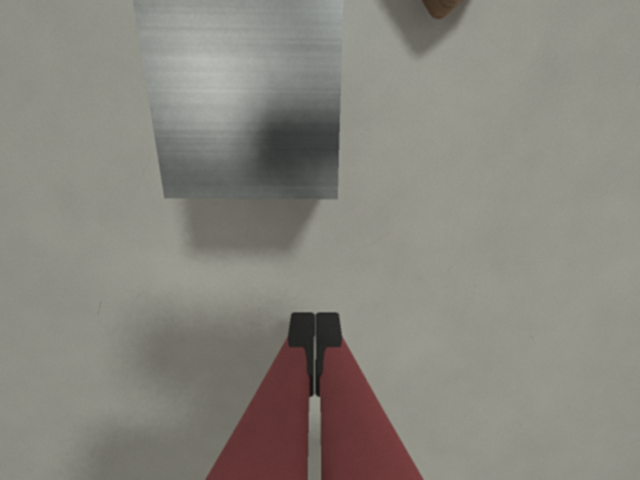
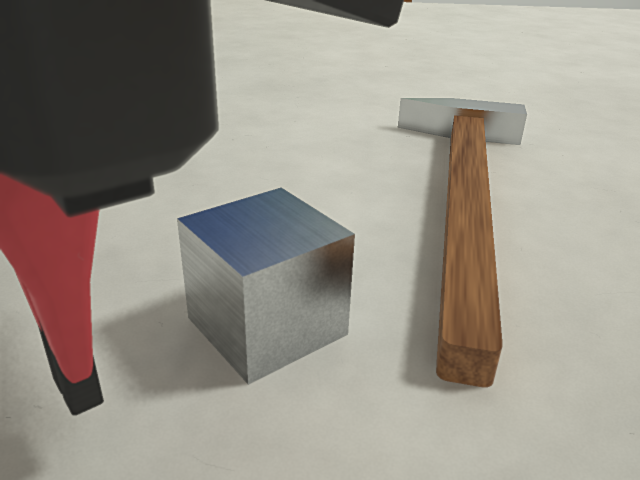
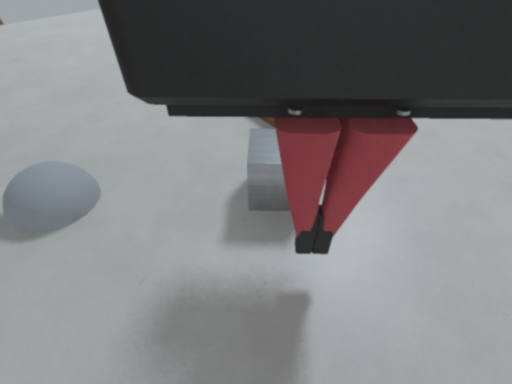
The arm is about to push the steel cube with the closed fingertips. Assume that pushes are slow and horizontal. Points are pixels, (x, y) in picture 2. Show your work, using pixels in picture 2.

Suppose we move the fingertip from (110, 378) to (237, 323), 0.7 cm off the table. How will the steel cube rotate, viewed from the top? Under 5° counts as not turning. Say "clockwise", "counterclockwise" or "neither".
Center of mass: (265, 278)
The line of the push goes through the center of mass.
That leaves almost no lever to turn it.
Answer: neither
